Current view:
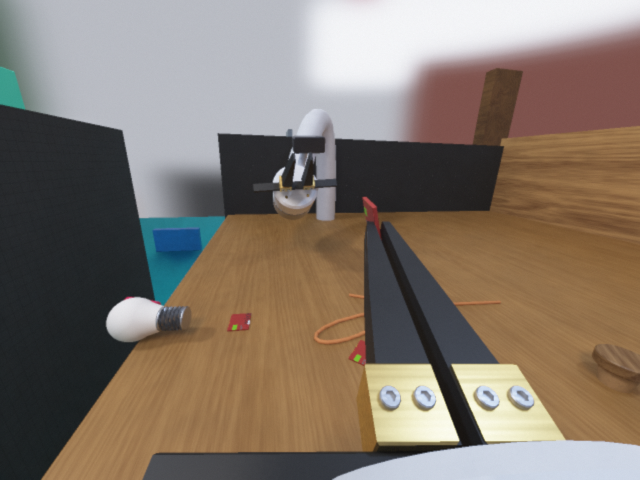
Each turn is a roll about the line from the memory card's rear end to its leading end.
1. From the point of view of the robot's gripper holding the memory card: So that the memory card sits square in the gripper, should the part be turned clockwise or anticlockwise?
Clockwise
